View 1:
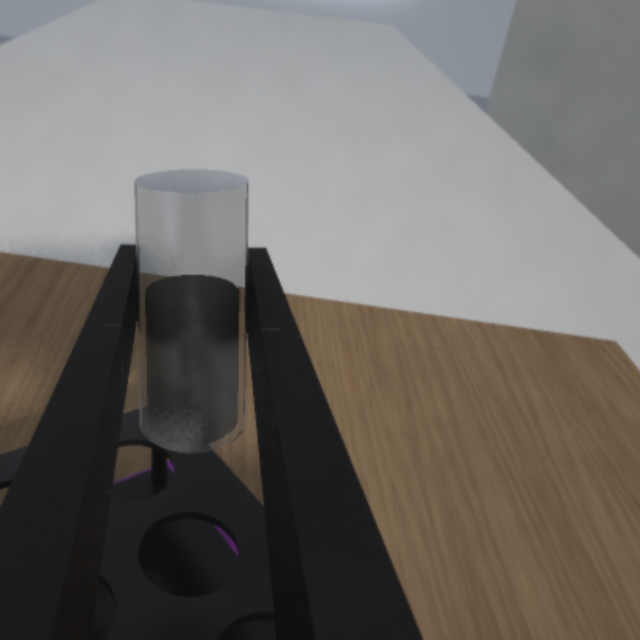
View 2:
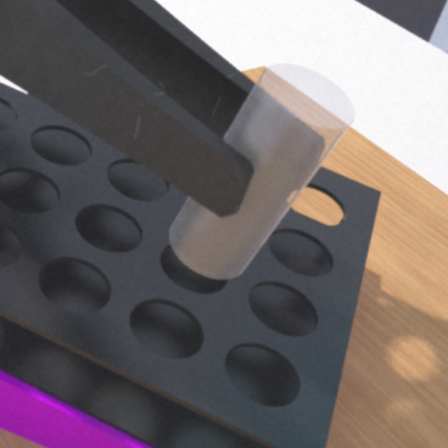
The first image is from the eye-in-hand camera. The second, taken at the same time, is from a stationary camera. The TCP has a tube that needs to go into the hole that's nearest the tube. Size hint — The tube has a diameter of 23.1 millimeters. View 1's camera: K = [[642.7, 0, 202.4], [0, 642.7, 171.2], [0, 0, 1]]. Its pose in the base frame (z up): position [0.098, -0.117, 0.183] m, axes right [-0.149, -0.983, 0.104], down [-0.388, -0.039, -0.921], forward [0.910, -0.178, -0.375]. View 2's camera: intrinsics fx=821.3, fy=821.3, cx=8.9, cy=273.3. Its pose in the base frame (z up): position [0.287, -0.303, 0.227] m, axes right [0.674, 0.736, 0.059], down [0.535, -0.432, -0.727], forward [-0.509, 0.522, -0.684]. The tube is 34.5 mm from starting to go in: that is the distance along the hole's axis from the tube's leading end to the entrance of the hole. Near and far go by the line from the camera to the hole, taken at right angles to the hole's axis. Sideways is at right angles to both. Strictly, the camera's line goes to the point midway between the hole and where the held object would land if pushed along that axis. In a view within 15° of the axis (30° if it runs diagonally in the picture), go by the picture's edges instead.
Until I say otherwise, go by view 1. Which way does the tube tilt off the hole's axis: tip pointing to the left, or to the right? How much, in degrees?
2° right
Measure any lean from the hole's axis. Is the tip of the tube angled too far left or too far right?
Too far right
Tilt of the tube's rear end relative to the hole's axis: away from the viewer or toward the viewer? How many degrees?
4° away
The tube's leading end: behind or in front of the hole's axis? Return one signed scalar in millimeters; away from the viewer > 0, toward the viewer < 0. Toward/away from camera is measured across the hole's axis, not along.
0
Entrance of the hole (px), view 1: [189, 551]
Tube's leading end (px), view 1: [192, 423]
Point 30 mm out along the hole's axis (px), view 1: [192, 440]
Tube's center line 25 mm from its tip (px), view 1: [192, 315]
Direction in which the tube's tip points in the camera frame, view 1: [0.00, 0.98, 0.19]
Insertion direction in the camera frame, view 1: [-0.03, 0.96, 0.26]
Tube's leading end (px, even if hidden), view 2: [206, 249]
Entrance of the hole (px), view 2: [166, 327]
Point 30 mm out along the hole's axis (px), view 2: [201, 261]
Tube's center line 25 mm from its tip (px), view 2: [248, 185]
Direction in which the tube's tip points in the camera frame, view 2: [-0.25, 0.63, 0.74]
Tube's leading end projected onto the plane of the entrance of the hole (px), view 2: [166, 327]
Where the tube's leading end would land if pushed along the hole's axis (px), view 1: [188, 552]
